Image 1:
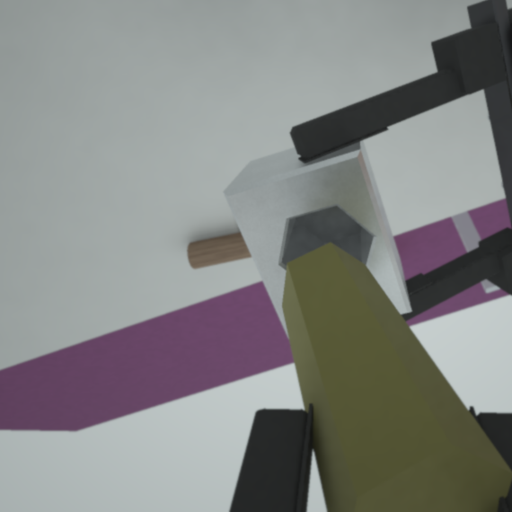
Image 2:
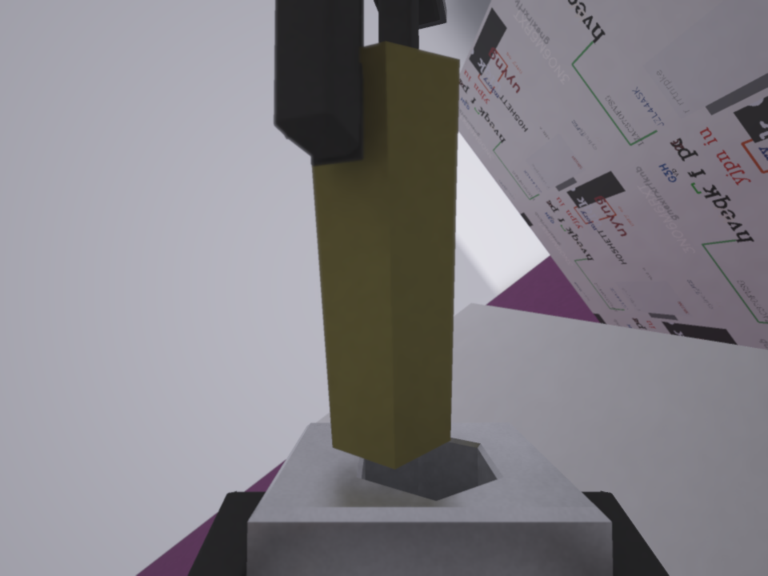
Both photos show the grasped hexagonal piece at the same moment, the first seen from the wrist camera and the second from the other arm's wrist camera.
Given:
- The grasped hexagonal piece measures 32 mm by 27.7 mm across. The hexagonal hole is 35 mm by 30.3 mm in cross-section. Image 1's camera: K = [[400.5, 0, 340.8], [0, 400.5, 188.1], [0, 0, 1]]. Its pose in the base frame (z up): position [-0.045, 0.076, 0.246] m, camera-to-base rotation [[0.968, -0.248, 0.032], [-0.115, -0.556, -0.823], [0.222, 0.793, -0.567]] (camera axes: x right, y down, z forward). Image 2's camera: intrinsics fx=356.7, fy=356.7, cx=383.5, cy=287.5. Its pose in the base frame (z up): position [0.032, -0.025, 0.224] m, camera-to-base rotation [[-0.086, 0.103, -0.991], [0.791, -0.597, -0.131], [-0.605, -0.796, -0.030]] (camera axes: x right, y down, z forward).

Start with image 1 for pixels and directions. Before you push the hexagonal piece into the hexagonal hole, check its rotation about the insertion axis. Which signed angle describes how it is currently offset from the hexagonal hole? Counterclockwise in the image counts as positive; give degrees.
+3°

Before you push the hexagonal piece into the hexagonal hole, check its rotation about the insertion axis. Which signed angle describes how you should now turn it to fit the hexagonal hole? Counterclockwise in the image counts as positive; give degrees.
-3°

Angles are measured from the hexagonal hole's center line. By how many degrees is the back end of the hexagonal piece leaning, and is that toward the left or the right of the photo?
16°, toward the right.

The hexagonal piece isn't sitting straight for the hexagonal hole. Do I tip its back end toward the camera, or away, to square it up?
Away

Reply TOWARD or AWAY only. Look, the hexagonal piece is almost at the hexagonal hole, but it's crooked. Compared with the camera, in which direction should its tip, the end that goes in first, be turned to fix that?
TOWARD

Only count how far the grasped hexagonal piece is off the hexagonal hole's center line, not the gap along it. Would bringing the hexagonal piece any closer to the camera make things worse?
No
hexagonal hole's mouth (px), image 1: (326, 250)
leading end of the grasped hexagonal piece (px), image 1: (324, 285)
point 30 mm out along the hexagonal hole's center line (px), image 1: (320, 301)
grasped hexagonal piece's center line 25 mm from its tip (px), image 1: (342, 327)
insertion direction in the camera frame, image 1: [0.03, -0.34, 0.94]
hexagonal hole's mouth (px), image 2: (425, 458)
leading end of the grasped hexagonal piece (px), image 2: (389, 422)
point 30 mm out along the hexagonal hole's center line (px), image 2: (424, 335)
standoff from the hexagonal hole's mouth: 7 mm
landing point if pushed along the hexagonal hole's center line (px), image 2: (389, 452)
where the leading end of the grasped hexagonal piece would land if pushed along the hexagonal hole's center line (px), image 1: (325, 273)

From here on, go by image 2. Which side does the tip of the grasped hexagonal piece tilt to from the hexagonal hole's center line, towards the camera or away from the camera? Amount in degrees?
17 degrees away

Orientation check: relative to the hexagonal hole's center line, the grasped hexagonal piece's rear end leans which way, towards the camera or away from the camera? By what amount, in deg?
17 degrees towards
